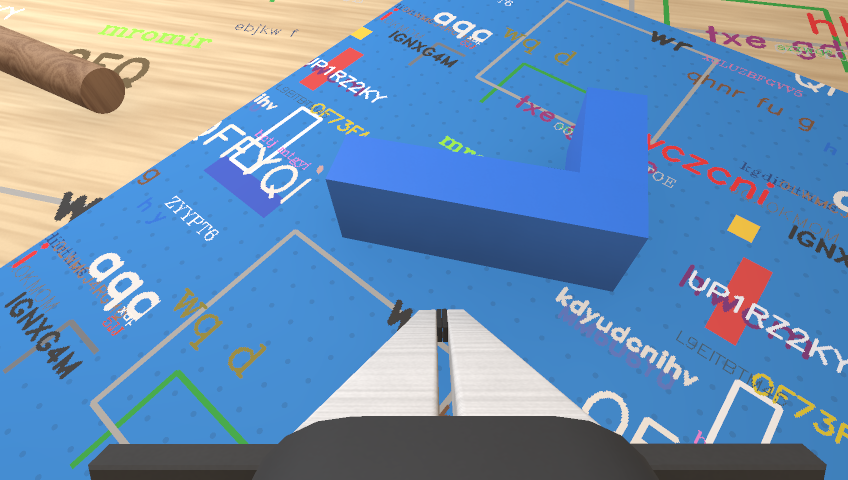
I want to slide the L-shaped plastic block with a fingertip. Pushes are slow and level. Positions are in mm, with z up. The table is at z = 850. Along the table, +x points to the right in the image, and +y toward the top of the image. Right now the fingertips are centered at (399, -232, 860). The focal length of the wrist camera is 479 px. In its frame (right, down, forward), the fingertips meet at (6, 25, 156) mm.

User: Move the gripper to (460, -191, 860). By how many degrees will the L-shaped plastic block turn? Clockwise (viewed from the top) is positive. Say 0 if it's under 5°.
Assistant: -22
